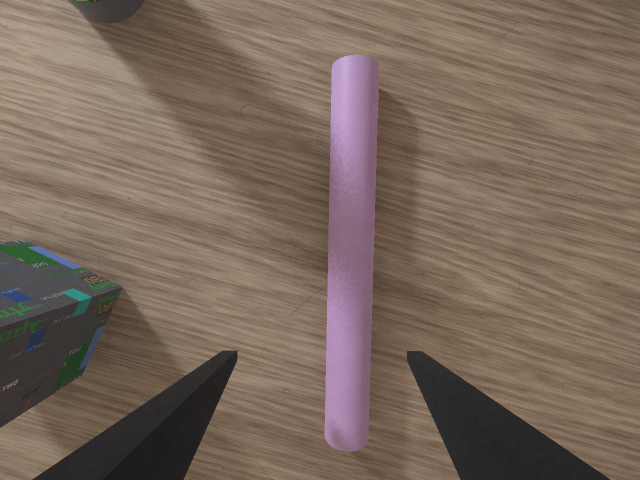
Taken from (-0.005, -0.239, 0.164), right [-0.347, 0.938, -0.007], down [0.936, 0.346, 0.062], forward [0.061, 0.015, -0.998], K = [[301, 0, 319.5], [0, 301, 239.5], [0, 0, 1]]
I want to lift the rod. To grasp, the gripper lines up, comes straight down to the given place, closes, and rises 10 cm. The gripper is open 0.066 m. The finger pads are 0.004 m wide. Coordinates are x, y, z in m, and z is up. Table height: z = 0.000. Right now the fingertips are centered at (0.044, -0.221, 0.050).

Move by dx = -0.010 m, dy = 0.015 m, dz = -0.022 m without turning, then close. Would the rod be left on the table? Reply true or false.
true

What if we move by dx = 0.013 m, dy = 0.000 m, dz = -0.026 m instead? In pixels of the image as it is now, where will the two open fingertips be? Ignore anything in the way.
(243, 355) and (381, 355)

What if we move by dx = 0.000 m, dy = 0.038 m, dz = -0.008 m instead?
(327, 377) and (486, 378)

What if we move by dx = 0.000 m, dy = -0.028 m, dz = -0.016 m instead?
(188, 317) and (337, 317)
